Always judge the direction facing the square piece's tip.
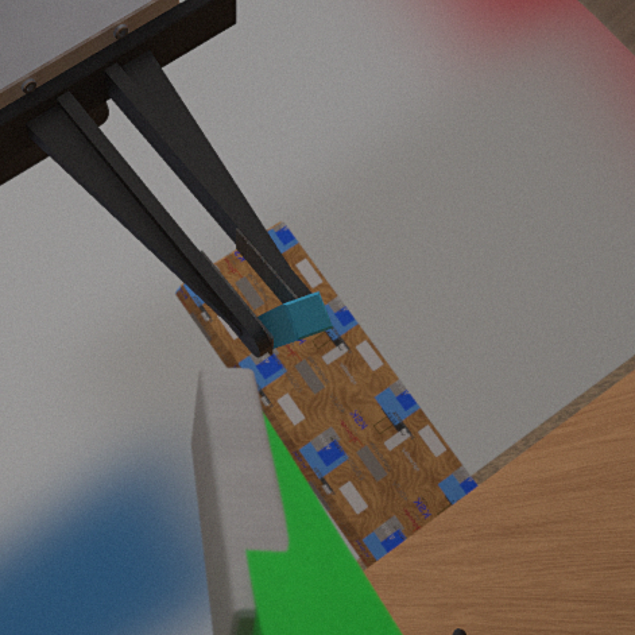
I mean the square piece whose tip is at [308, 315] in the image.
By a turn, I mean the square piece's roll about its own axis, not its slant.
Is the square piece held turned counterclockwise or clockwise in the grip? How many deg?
Clockwise, 12 degrees
